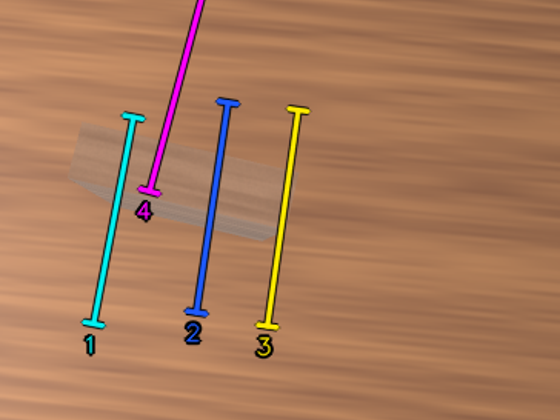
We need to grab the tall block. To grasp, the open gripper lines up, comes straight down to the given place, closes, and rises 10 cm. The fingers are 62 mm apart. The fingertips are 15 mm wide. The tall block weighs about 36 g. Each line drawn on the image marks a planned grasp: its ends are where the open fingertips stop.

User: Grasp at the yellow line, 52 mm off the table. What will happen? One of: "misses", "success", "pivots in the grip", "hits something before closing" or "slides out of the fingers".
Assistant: success
